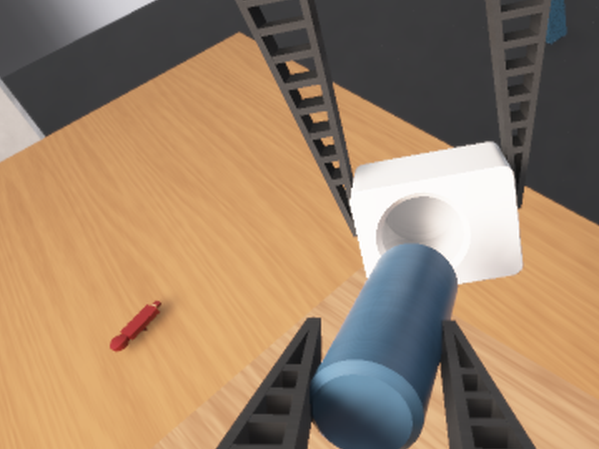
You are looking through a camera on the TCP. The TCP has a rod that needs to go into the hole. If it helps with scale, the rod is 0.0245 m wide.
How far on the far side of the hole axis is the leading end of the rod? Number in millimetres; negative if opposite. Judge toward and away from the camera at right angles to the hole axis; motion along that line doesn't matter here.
-0.6
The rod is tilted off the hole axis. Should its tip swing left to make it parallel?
Yes
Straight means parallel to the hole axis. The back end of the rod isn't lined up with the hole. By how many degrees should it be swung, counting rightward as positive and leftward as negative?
+12.0°
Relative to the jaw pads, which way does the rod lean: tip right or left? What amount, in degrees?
12.1° right
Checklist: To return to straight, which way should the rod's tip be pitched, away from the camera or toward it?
The tip should be pitched 1.8° toward the camera.
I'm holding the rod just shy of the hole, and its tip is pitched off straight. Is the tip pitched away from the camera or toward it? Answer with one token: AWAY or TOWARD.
AWAY
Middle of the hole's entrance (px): [423, 237]
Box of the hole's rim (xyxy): [381, 198, 464, 274]
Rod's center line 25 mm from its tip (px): [398, 324]
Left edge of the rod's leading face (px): [381, 280]
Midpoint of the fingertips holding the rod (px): [381, 338]
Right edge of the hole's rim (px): [464, 233]
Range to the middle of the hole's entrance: 20.8 cm
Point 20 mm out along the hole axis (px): [426, 264]
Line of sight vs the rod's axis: 28.3°
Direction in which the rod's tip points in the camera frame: [0.20, -0.44, 0.88]
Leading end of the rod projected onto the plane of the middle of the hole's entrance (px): [412, 236]
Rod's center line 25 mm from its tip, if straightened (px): [419, 326]
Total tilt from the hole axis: 12.1°
